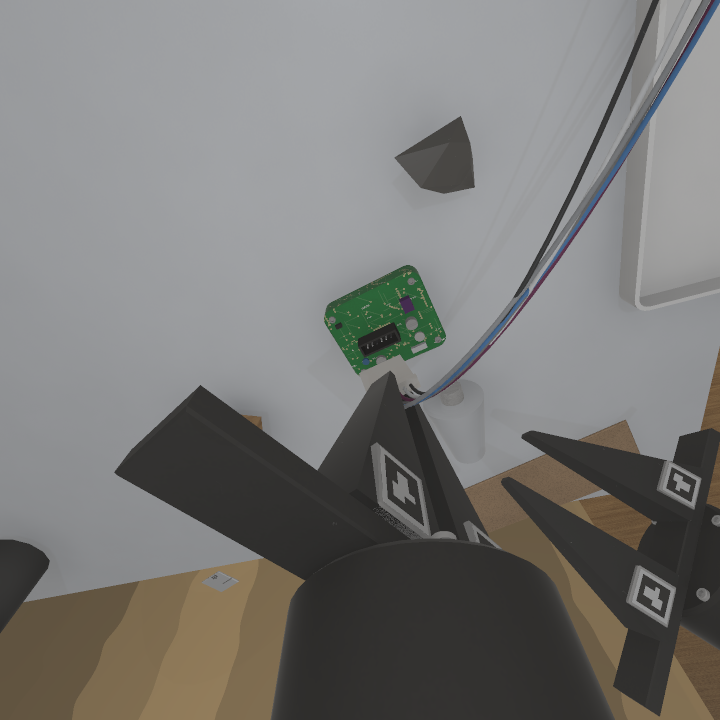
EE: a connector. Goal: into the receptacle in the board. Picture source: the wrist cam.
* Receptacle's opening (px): (379, 343)
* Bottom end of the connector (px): (381, 368)
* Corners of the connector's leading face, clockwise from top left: (358, 372), (399, 354), (403, 363), (363, 382)
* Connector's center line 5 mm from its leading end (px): (383, 373)
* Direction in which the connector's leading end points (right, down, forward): [-0.18, -0.42, 0.89]
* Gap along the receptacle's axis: 40.4 mm
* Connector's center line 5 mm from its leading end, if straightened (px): (381, 374)
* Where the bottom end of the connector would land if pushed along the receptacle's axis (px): (377, 330)
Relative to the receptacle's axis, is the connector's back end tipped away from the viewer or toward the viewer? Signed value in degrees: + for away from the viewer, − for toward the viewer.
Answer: -4
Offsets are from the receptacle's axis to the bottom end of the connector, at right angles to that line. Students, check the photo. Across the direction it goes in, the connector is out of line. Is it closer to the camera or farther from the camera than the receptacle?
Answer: Closer
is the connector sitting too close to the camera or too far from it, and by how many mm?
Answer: too close to the camera, 8.8 mm
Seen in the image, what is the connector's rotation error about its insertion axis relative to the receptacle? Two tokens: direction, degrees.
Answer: clockwise 5
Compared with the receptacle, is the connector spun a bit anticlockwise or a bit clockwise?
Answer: clockwise
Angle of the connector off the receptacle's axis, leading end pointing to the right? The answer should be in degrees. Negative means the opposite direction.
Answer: -11
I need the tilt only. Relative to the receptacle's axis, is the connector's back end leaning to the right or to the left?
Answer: Right
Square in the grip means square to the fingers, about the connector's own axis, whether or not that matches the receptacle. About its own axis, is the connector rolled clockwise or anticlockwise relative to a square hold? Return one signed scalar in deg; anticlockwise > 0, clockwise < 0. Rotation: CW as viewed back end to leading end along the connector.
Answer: -20
